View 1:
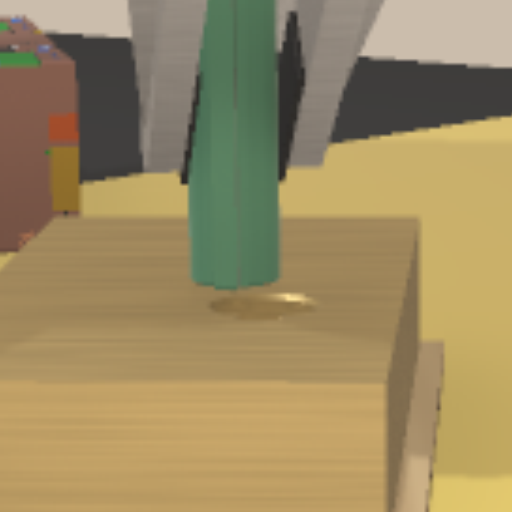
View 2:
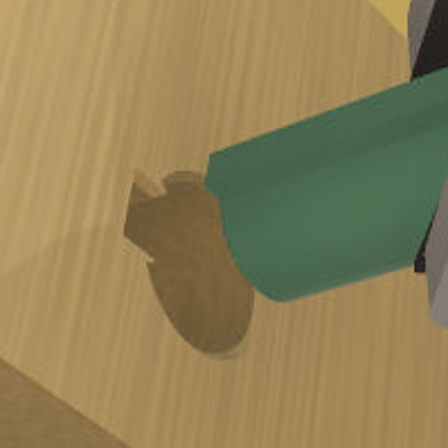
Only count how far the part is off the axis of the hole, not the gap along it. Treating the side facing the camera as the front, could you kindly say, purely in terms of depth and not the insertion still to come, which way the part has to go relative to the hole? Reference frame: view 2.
Toward the front

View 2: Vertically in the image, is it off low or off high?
High

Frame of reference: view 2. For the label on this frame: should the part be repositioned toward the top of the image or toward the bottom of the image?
Bottom

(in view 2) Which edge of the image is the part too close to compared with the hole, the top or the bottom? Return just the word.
top

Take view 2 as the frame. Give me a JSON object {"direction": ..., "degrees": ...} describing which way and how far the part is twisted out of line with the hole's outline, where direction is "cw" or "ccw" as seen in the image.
{"direction": "cw", "degrees": 3}

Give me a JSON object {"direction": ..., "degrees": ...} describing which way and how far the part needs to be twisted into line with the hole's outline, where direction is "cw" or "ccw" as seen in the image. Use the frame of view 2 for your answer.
{"direction": "ccw", "degrees": 3}

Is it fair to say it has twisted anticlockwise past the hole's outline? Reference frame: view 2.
No
